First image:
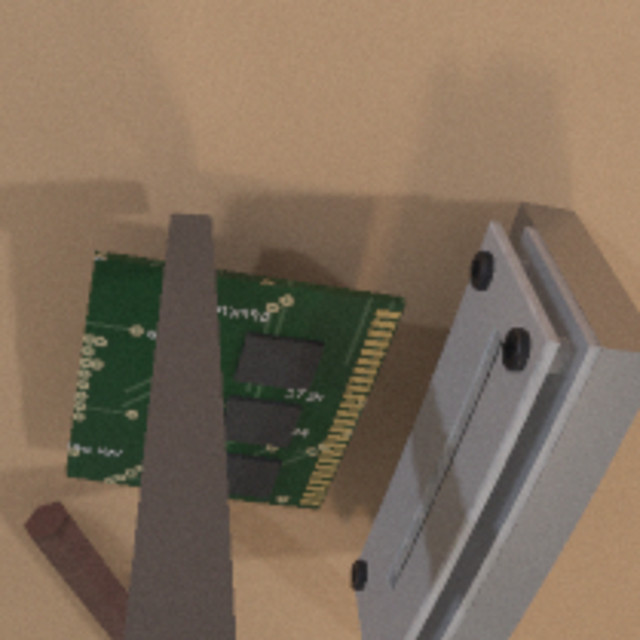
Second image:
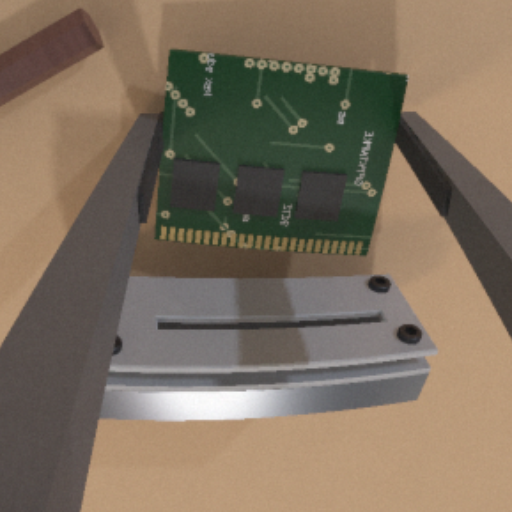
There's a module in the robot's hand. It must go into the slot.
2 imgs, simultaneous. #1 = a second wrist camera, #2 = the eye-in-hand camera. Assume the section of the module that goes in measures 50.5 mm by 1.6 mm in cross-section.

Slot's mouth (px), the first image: [439, 473]
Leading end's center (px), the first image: [359, 414]
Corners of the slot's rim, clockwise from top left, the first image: [494, 327], [501, 343], [389, 593], [387, 577]
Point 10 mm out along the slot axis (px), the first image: [377, 467]
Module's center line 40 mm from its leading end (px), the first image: [112, 381]
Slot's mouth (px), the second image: [275, 321]
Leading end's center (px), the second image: [262, 248]
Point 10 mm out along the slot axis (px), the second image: [283, 287]
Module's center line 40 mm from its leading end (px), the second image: [288, 87]
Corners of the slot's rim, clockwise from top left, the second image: [157, 316], [379, 310], [385, 320], [157, 327]
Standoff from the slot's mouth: 11 mm
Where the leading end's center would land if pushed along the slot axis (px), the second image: [256, 283]
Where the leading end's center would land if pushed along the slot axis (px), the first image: [420, 422]
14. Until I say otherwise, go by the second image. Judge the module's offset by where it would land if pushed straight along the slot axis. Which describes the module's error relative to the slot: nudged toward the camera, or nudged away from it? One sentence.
It's nudged away from the camera.
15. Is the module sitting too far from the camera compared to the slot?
Yes
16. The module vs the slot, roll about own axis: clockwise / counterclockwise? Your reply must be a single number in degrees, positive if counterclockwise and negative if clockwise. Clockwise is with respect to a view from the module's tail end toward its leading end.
-8
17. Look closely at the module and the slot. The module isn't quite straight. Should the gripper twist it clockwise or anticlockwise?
anticlockwise
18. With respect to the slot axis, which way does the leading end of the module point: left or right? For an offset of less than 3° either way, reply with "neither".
neither
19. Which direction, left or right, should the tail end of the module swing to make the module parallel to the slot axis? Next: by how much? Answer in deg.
0°
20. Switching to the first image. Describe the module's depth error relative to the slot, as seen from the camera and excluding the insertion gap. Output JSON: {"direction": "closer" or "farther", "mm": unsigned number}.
{"direction": "farther", "mm": 12}
